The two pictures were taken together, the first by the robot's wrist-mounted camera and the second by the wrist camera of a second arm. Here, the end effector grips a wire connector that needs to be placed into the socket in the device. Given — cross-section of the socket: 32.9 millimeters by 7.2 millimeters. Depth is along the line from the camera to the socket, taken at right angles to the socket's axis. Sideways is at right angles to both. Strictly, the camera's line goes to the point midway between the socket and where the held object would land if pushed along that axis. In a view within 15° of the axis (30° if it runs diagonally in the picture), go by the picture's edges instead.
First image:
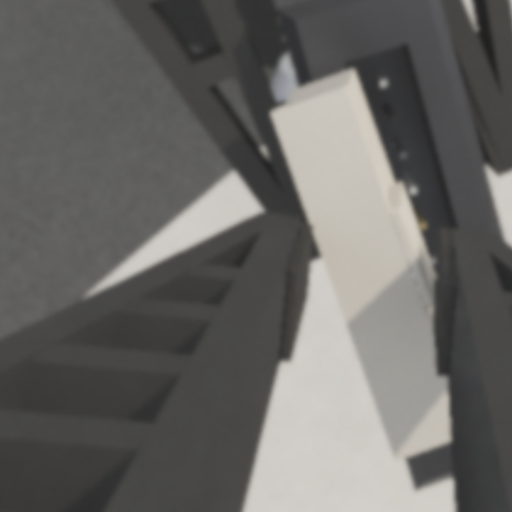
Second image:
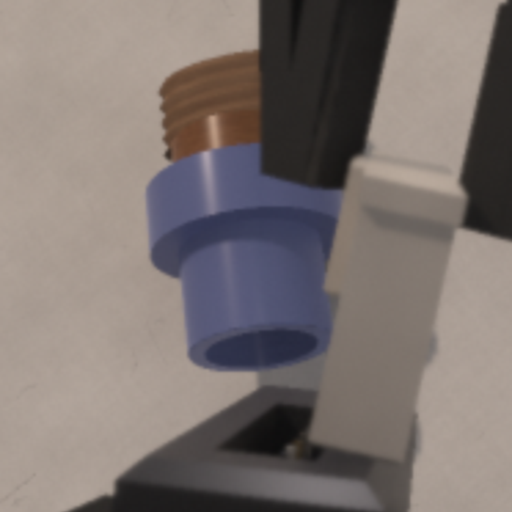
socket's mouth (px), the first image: (415, 194)
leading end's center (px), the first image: (375, 221)
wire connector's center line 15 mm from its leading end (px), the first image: (371, 261)
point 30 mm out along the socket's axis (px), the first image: (472, 300)
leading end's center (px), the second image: (360, 402)
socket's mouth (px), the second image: (293, 428)
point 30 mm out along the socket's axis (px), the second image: (329, 58)
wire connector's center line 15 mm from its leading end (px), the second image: (401, 220)
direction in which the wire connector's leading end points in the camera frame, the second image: [-0.21, 0.98, 0.05]
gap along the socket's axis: 3 mm
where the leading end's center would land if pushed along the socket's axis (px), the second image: (357, 434)
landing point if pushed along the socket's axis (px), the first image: (372, 213)
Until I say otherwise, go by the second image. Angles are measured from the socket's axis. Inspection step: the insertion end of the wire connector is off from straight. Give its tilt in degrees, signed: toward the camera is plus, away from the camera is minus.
-7°
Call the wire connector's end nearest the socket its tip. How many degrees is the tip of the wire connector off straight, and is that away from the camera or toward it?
7°, away from the camera
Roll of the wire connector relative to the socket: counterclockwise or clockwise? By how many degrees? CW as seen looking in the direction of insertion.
counterclockwise, 4°
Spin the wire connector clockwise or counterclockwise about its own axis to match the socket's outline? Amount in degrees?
clockwise, 4°
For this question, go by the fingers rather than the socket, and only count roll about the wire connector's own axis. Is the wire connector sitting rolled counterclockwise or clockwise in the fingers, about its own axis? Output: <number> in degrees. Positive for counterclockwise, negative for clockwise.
+25
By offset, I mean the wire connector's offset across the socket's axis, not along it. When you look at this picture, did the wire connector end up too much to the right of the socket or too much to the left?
right
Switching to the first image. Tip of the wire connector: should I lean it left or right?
Left.
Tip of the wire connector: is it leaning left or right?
Right.
